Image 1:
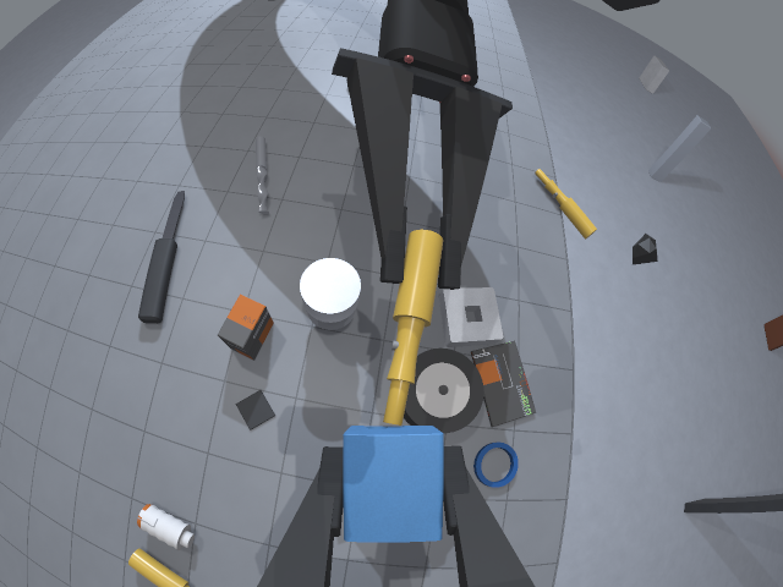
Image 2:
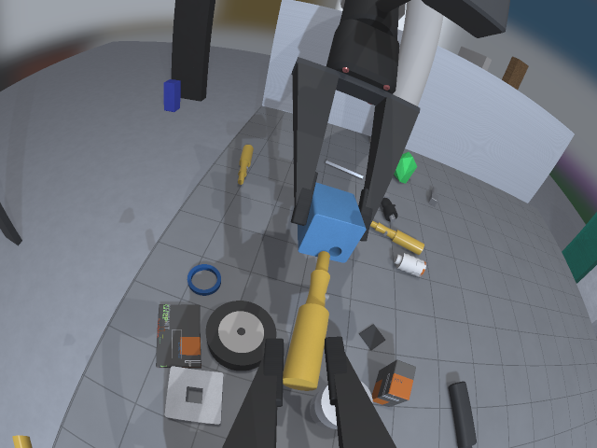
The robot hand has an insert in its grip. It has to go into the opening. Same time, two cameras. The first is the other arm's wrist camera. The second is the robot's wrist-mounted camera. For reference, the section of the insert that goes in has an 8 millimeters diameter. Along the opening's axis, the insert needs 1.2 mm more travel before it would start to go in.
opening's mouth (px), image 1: [377, 427]
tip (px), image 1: [392, 424]
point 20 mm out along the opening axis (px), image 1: [377, 379]
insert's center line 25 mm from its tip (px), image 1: [403, 366]
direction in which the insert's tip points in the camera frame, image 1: [-0.19, 0.92, -0.34]
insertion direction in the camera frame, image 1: [0.00, 0.96, -0.27]
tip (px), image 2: [324, 255]
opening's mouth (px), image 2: [335, 251]
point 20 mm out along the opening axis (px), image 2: [339, 274]
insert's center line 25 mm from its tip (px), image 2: [319, 284]
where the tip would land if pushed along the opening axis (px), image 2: [324, 254]
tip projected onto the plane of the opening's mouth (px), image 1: [392, 426]
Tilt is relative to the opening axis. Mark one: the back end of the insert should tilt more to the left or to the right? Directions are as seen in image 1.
left
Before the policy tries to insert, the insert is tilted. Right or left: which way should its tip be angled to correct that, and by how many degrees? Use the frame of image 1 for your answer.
Right, 11 degrees
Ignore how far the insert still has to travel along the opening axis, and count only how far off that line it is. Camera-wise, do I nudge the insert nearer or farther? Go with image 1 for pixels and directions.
nearer
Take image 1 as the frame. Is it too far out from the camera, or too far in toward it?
Too far out from the camera, 4.3 mm.
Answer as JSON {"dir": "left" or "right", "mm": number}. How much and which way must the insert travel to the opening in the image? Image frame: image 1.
{"dir": "left", "mm": 6.2}
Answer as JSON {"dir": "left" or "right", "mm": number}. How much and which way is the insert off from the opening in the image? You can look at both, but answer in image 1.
{"dir": "right", "mm": 6.2}
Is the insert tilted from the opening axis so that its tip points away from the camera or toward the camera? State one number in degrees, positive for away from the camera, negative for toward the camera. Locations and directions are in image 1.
-5
